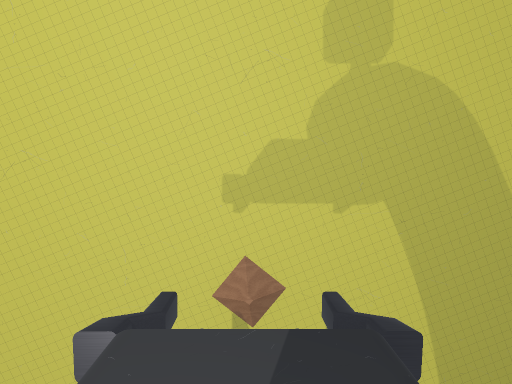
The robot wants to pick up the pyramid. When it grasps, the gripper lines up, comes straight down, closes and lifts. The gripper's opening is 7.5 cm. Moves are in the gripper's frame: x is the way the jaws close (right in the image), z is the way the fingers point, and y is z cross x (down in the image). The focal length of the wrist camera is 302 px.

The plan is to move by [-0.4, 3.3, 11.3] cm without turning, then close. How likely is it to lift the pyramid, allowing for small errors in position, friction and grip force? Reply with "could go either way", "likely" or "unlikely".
unlikely

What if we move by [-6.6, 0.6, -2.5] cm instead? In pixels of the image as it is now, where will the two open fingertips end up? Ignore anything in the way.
[10, 344] and [184, 344]

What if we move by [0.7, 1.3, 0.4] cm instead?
[192, 326] and [332, 326]

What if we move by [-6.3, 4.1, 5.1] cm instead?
[104, 328] and [213, 328]

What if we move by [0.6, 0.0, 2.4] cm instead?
[197, 287] and [322, 287]
